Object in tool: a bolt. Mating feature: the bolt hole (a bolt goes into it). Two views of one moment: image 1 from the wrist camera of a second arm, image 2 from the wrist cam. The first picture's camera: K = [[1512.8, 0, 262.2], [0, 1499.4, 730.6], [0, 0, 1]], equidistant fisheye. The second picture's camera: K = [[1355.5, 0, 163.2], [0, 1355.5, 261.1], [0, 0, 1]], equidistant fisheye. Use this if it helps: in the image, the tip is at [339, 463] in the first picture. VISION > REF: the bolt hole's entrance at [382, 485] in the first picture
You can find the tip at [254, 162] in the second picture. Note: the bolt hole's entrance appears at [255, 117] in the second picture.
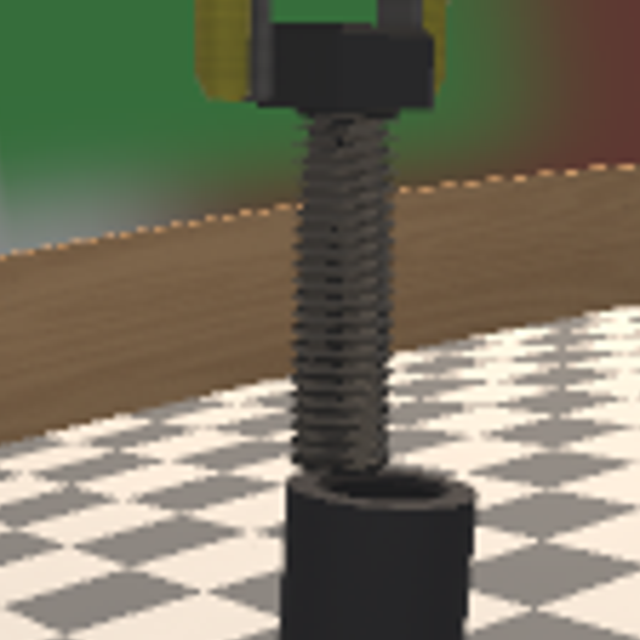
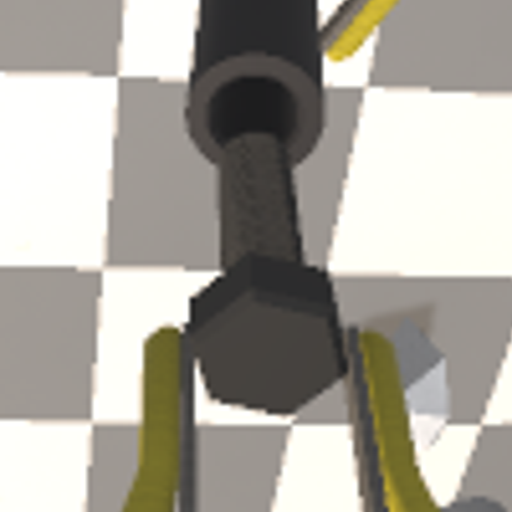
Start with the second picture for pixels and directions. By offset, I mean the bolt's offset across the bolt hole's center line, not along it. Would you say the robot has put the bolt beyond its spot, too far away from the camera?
Yes

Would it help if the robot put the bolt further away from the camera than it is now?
No

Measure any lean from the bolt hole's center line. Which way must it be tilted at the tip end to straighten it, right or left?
right

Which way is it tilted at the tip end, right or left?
left

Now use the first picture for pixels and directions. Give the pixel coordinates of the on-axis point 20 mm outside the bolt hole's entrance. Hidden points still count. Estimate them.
[399, 223]

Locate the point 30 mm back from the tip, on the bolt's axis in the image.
[347, 76]

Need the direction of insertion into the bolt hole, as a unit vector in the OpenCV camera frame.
[-0.05, 0.93, 0.38]

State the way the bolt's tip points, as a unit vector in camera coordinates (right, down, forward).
[-0.01, 0.91, 0.42]

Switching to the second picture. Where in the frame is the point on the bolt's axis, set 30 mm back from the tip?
[268, 333]

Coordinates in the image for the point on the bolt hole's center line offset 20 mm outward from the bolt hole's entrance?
[251, 221]

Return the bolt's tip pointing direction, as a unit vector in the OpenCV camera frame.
[0.02, -0.56, 0.83]

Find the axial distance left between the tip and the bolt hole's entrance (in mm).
0.8 mm

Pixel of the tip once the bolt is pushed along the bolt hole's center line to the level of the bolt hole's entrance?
[254, 158]

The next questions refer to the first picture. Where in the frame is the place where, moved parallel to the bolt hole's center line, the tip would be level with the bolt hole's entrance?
[338, 473]
